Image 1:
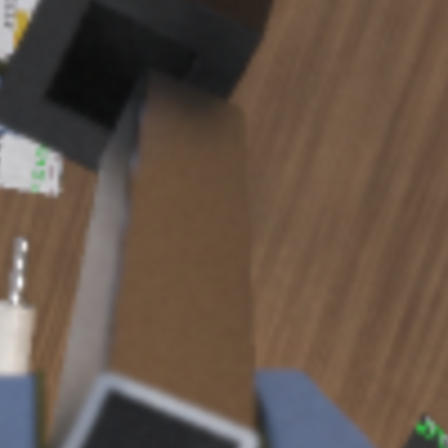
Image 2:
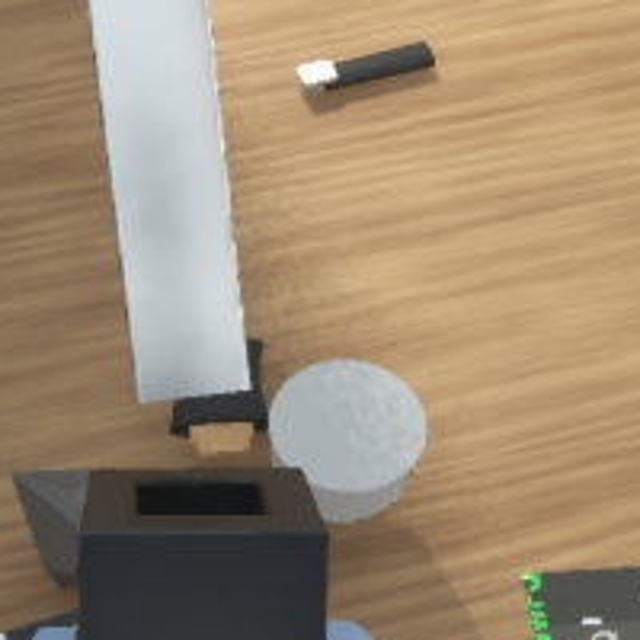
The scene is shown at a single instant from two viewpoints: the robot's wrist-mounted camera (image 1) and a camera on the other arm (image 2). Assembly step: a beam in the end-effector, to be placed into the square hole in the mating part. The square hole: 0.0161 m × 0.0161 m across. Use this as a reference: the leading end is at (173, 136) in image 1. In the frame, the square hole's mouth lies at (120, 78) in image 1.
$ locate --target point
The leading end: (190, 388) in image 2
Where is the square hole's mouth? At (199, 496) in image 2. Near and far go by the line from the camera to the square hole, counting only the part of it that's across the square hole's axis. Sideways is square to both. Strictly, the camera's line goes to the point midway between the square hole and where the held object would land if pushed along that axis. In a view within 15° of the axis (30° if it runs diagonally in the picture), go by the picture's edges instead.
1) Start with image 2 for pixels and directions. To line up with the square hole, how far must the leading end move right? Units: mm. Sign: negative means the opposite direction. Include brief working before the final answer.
Leading end at (190, 388), square hole at (199, 496)
Gap along the axis ≈ 12.2 mm
Pushed straight in, it lands at (190, 477)
Its miss has a component of 9.0 px left
Scale that way ≈ 7.55 px/mm
Offset = 9.0 / 7.55 = 1.2 mm
So: +1.2

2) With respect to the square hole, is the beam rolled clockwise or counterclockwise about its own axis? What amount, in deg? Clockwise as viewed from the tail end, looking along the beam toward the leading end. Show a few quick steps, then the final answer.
Across its leading end, its midline runs from (135, 395) to (246, 381)
Matched to the square hole, that would run from (135, 395) to (246, 382)
So it's rolled about 2° counterclockwise
So: Counterclockwise, 2°

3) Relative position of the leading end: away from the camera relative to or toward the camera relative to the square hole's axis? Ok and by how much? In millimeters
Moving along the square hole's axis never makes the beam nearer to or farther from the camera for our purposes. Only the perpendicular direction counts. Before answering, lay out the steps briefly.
Image 2: leading end at (190, 388), square hole at (199, 496)
Image 1: leading end at (173, 136), square hole at (120, 78)
Let g be the gap along the axis, d the offset away from image 2's camera, and s the offset to the right in image 2
s ≈ -1.2 mm
In image 2 it looks 14.4 mm out along the axis: 0.96 g + 0.27 d = 14.4
In image 1 it looks 9.6 mm across the axis (right is positive): 1.0 d - 0.08 s = 9.6
Solving: g = 12.3 mm, d = 9.5 mm
So: Away, 9.5 mm

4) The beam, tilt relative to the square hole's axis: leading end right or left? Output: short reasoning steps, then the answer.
Leading end at (190, 388)
30 mm back along its center line: (164, 159)
If it were straight, that would be at (191, 157)
The difference has a component of 26.9 px left
At about 7.79 px/mm, that's 26.9 / 7.79 = 3.5 mm
Its tail end leans asin(3.5 / 30) = 7° that way, so its leading end points right
So: Right

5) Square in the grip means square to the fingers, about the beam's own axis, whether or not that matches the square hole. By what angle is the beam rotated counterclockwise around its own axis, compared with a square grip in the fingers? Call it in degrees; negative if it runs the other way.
-24

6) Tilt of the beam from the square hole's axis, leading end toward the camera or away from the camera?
Toward

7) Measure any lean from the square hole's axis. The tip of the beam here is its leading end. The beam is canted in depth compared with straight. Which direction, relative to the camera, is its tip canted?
Toward the camera
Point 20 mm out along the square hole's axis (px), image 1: (96, 132)
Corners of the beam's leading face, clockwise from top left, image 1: (145, 64), (248, 110), (201, 207), (99, 162)
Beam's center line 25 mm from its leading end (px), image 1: (168, 200)
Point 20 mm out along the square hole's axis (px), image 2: (200, 342)
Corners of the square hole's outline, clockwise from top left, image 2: (138, 480), (257, 479), (267, 513), (136, 514)
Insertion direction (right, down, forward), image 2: [0.00, 0.97, 0.26]
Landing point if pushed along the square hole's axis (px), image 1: (184, 103)
